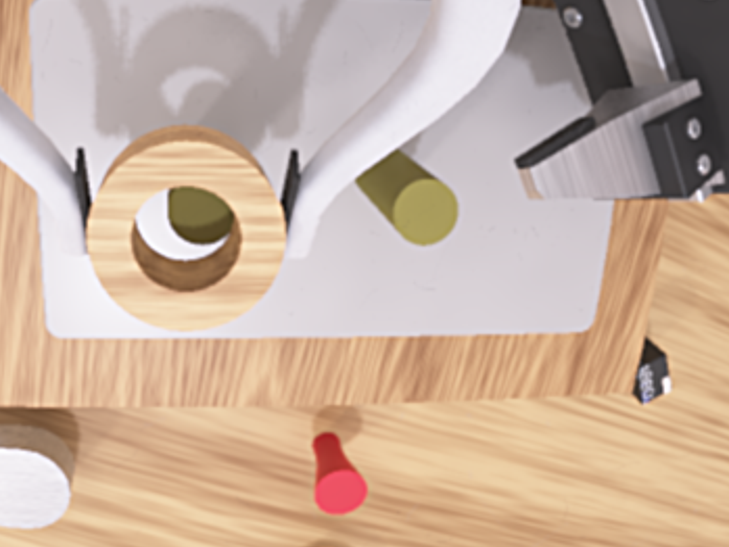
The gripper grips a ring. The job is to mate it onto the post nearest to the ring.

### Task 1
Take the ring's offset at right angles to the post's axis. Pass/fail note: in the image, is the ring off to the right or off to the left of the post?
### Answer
Off to the left
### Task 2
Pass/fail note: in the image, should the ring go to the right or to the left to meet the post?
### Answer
To the right
